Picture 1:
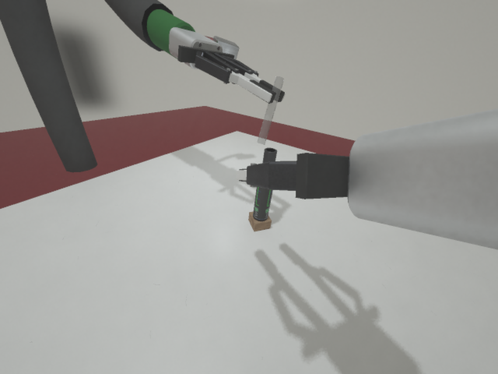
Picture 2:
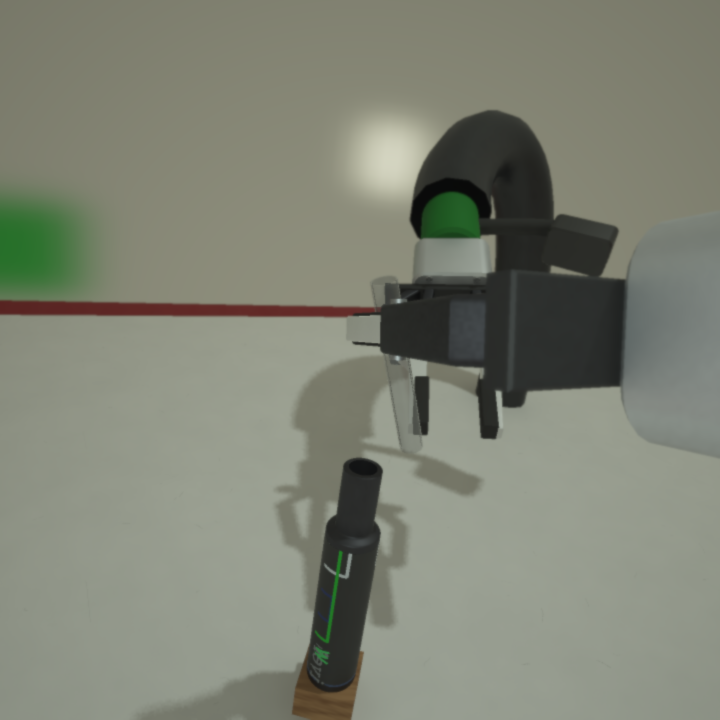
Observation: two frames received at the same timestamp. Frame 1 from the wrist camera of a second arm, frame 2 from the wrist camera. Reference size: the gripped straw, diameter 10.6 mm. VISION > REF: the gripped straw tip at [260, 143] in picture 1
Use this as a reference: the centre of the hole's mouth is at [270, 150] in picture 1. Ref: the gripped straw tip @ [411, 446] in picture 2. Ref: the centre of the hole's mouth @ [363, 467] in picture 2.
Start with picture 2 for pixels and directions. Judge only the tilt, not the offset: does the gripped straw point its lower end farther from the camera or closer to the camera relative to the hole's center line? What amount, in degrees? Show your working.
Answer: If it were straight, the gripped straw would be seen about 63° from end-on
It's seen about 52° from end-on
Its top leans 63 - 52 = 11° closer to the camera, so its lower end points farther from the camera
So: Farther, 11°

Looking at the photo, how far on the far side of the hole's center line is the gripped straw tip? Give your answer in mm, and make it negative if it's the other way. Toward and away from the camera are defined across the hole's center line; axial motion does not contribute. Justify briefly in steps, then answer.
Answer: Picture 2: lower end at [411, 446], hole at [363, 467]
Picture 1: lower end at [260, 143], hole at [270, 150]
Let g be the gap along the axis, d the offset away from picture 2's camera, and s the offset to the right in picture 2
s ≈ 19.8 mm
In picture 2 it looks 13.0 mm out along the axis: 0.86 g + 0.51 d - 0.03 s = 13.0
In picture 1 it looks 6.1 mm out along the axis: 0.94 g - 0.3 d - 0.18 s = 6.1
Solving: g = 12.2 mm, d = 6.1 mm
So: 6.1

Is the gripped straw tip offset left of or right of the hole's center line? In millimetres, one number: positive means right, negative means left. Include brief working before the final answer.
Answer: Lower end at [411, 446], hole at [363, 467]
Gap along the axis ≈ 12.2 mm
Pushed straight in, it lands at [406, 469]
Its miss has a component of 43.4 px right
Scale that way ≈ 2.19 px/mm
Offset = 43.4 / 2.19 = 19.8 mm
So: 19.8

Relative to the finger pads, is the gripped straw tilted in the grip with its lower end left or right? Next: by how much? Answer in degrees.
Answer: Right, 20°

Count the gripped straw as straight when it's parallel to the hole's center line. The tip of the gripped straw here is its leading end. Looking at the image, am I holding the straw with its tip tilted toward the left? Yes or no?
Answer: No

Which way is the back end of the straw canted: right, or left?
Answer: It's canted left.
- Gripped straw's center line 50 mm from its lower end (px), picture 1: [272, 104]
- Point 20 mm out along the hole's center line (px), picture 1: [273, 135]
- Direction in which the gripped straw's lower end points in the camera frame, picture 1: [-0.27, 0.93, 0.25]
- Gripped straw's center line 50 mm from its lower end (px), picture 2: [395, 349]
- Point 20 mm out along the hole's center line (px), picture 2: [369, 428]
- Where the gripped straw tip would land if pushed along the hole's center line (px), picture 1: [259, 152]
